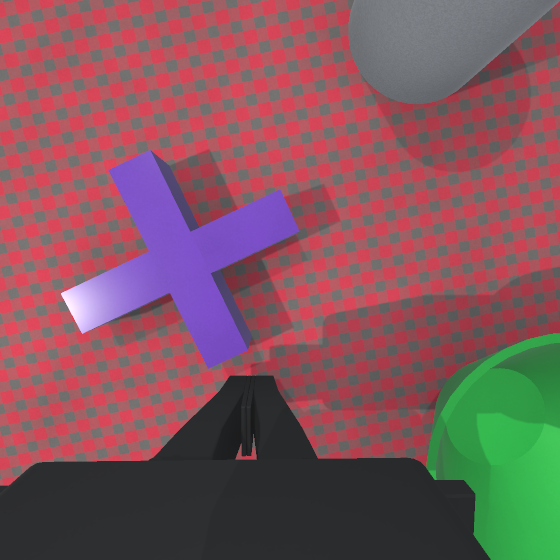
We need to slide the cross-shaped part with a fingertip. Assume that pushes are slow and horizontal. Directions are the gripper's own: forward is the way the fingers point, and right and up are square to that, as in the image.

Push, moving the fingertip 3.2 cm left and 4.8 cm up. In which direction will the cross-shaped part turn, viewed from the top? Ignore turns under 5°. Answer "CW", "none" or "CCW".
CW
